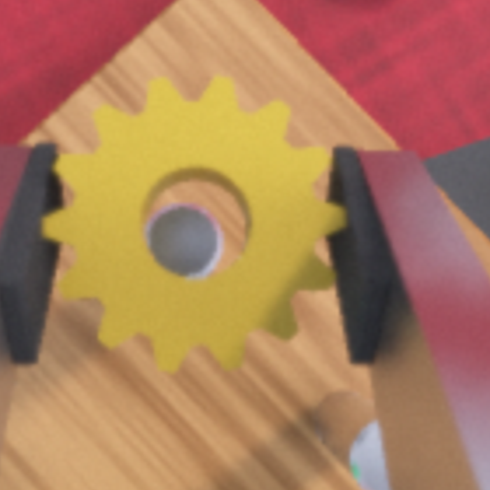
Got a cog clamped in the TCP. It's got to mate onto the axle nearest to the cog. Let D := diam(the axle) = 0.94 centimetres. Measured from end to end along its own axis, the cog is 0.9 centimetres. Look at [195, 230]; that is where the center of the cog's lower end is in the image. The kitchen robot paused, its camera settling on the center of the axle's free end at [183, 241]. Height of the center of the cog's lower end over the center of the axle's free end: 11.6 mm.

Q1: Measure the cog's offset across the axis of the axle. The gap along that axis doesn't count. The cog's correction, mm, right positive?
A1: -1 mm

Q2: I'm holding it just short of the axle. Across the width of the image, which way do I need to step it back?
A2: To the left.

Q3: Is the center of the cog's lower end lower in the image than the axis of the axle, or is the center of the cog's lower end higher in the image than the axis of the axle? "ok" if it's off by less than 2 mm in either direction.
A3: ok
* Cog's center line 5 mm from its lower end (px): [195, 226]
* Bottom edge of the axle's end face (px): [182, 276]
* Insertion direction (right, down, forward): [-0.04, 0.07, 1.00]
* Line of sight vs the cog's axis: 5 degrees
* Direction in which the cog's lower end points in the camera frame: [-0.04, 0.07, 1.00]
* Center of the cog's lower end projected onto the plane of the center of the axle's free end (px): [195, 238]
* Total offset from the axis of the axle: 1 mm
